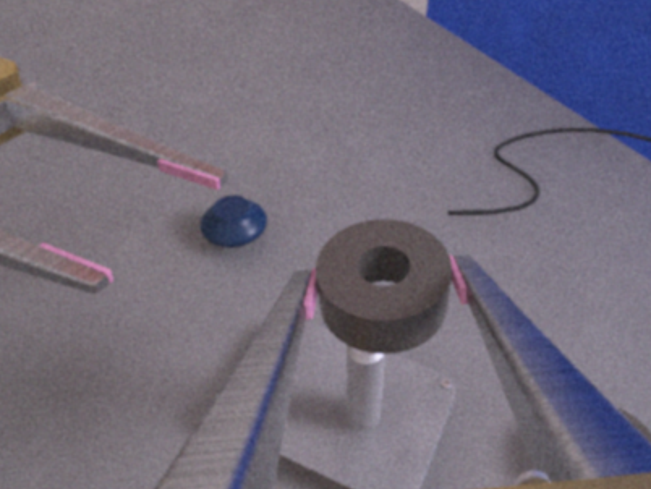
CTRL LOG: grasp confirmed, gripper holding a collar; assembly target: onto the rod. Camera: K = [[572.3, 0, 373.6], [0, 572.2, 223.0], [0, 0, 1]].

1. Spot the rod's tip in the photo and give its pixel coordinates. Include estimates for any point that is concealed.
(366, 344)

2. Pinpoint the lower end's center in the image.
(383, 300)

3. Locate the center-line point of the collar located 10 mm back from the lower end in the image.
(383, 281)

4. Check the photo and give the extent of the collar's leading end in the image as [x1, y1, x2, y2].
[319, 254, 447, 354]

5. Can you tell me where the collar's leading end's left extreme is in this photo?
(320, 298)

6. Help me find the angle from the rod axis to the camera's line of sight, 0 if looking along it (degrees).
34.9

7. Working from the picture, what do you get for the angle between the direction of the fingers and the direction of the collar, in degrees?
62.4

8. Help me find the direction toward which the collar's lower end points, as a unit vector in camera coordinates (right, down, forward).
[0.01, 0.73, 0.68]

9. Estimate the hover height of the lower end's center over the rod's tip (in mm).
29.3

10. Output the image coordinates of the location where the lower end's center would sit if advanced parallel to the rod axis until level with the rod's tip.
(380, 348)

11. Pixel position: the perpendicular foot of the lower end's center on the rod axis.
(367, 296)

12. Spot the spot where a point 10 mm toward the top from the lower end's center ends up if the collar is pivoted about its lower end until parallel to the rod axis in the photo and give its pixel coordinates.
(384, 281)

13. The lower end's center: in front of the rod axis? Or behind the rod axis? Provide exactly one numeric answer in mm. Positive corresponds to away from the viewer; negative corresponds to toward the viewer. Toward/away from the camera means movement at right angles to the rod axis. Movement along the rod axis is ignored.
-1.6

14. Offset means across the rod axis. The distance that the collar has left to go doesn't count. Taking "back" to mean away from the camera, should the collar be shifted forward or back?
back
